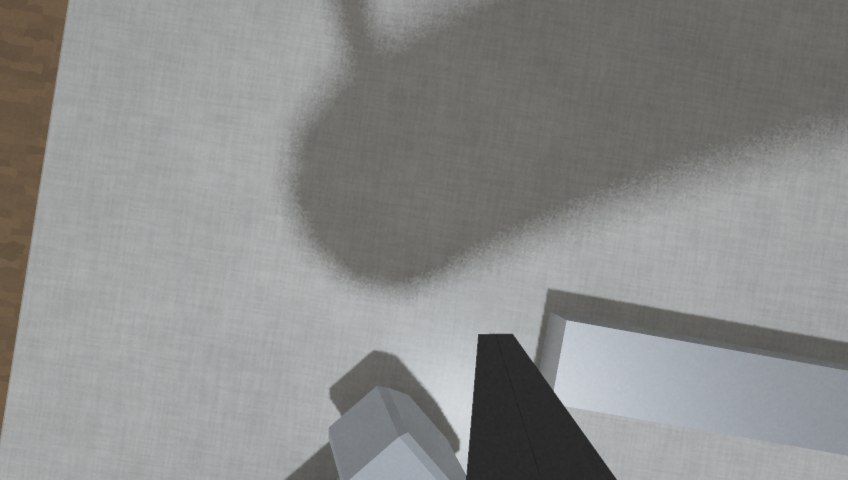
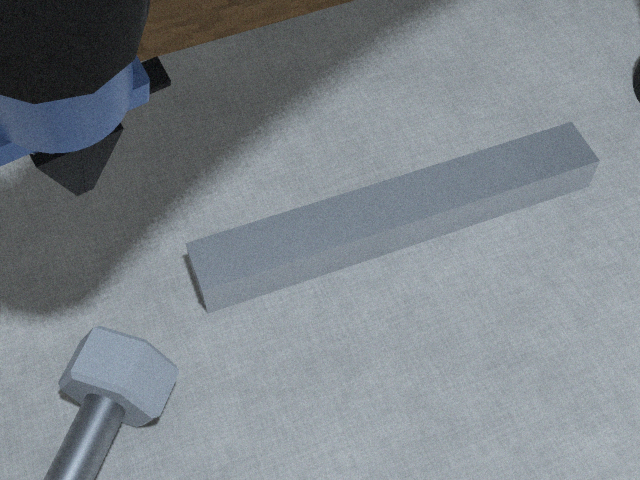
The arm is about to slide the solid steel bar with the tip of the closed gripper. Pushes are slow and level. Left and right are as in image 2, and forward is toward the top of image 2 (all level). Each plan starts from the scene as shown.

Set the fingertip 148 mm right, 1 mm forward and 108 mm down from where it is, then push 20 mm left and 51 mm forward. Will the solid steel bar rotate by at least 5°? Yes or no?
Yes

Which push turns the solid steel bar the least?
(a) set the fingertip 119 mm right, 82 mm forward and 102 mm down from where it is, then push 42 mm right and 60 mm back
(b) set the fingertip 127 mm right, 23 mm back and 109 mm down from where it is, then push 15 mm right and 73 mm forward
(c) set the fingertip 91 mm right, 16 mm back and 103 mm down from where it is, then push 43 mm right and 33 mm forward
(c)

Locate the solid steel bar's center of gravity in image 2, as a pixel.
(397, 213)
